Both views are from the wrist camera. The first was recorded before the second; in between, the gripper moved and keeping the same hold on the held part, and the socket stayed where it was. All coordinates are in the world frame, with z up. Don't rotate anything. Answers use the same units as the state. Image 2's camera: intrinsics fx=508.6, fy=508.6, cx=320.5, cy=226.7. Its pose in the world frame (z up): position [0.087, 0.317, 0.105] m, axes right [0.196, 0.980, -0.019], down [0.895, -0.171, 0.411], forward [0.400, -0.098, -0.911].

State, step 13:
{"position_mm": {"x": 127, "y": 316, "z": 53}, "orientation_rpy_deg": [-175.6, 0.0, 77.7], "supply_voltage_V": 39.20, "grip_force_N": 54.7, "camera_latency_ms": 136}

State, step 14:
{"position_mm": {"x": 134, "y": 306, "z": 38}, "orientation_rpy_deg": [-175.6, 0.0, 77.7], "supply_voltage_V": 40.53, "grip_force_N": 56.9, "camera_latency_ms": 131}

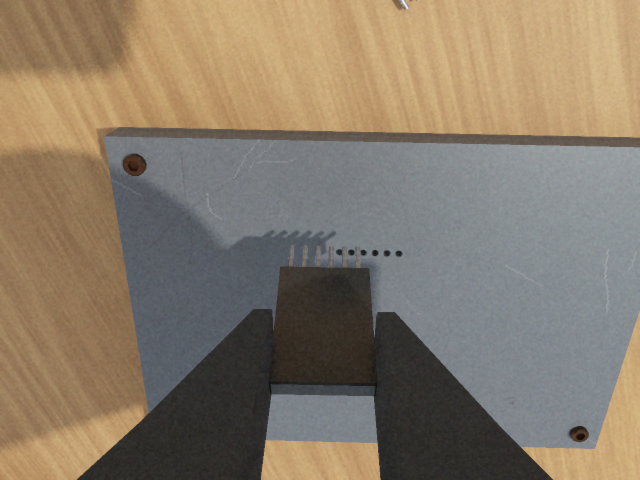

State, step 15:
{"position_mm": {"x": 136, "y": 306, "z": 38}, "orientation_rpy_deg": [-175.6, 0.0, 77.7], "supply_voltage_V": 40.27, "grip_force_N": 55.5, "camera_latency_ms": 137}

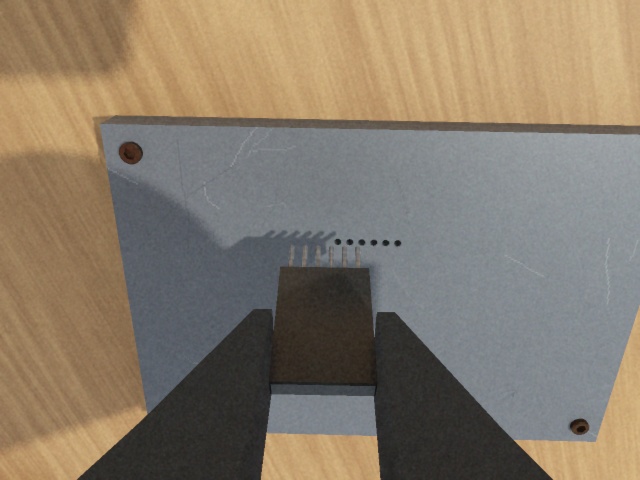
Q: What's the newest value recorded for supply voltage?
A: 40.27 V

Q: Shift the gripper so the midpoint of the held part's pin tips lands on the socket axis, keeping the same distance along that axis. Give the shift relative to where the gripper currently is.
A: {"x": 5, "y": 8, "z": 0}

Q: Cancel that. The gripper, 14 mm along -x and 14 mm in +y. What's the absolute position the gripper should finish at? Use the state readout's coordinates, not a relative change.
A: {"x": 122, "y": 320, "z": 38}
